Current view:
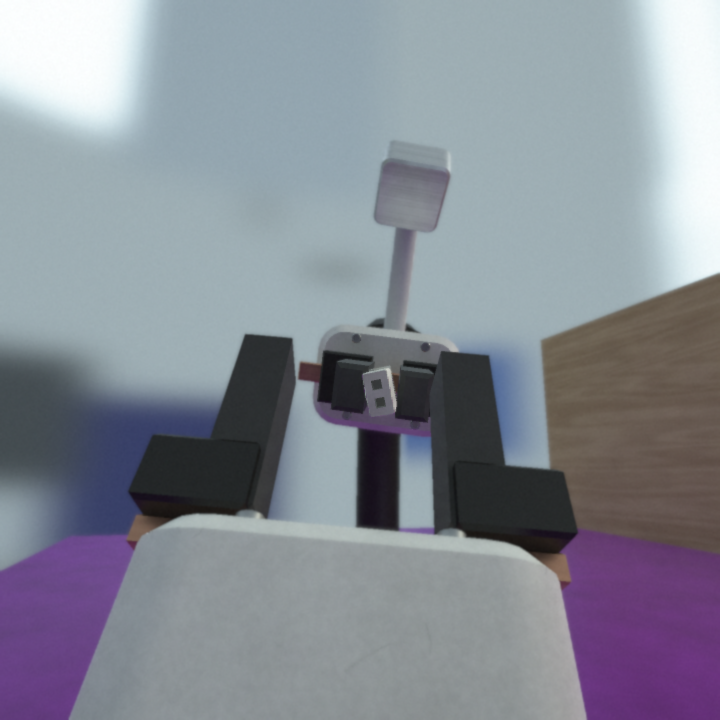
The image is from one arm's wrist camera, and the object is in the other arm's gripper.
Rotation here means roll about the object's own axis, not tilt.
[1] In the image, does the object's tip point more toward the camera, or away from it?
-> toward
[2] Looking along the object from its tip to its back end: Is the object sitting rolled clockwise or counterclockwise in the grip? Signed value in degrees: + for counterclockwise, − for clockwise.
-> 18
